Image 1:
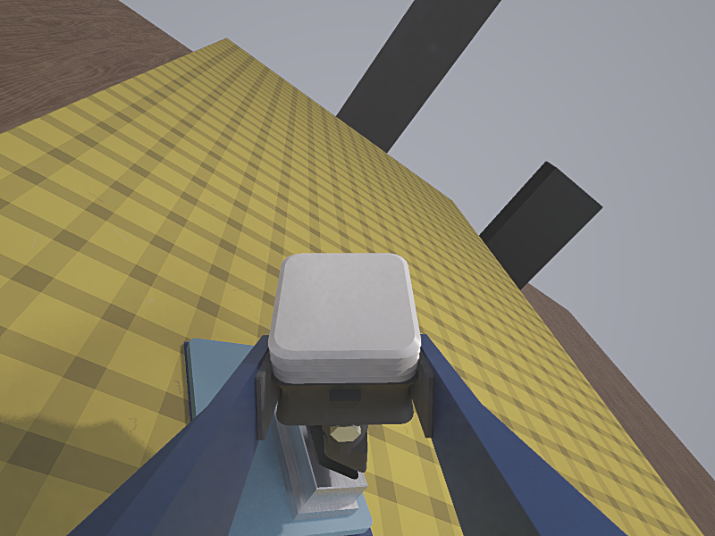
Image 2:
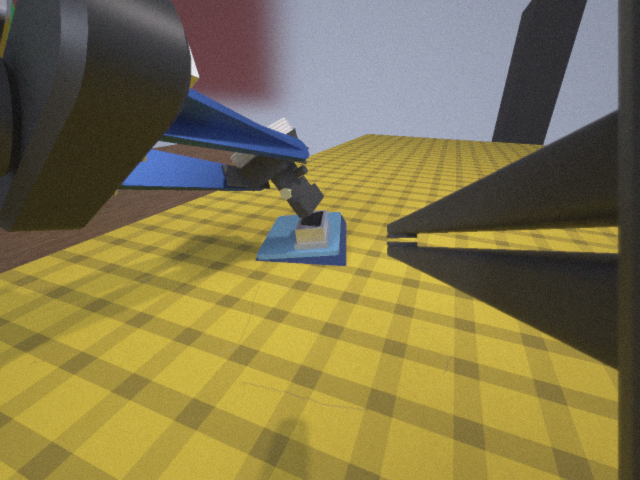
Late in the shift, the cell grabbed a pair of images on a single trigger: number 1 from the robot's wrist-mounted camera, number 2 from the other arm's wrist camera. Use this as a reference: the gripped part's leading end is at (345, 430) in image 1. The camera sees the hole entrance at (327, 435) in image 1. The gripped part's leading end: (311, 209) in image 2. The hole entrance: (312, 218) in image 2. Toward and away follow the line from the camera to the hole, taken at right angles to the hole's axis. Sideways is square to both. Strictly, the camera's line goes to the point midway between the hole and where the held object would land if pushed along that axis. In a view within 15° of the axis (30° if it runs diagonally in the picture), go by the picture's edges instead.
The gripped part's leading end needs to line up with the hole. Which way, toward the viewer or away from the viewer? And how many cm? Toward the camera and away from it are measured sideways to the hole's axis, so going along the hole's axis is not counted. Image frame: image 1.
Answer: 0.22 cm away

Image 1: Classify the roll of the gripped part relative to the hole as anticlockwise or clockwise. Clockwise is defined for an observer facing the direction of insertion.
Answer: clockwise

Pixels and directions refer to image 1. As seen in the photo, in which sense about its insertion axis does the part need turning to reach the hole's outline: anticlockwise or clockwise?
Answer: anticlockwise

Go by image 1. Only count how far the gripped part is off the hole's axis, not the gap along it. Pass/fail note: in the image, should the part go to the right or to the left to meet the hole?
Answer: To the left

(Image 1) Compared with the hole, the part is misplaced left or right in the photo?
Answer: Right

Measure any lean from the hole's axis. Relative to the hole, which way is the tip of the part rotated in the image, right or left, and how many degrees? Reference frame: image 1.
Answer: Right, 20.0 degrees

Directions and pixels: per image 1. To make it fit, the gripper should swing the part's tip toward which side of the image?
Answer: Left

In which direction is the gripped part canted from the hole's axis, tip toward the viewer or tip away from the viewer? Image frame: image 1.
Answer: away

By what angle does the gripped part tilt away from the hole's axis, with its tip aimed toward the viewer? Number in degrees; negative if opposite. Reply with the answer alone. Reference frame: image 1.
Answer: -22.6

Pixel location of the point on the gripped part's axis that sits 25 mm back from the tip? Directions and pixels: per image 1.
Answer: (345, 390)

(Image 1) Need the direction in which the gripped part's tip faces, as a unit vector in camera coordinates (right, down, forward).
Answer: [-0.01, 0.78, 0.63]

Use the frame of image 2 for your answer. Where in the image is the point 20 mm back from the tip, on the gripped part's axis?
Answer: (296, 189)

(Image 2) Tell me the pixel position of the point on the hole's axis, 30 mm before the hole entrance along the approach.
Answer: (307, 184)

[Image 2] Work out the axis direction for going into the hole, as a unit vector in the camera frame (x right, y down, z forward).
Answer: [0.10, 0.91, 0.40]

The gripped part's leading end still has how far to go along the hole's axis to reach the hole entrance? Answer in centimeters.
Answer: 1.02 cm

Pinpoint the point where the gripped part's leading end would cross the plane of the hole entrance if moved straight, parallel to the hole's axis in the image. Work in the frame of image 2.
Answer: (312, 220)

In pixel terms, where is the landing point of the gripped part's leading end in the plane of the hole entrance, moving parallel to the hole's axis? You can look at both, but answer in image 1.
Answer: (332, 446)

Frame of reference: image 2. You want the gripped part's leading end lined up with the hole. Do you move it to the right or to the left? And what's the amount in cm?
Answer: 0.05 cm left
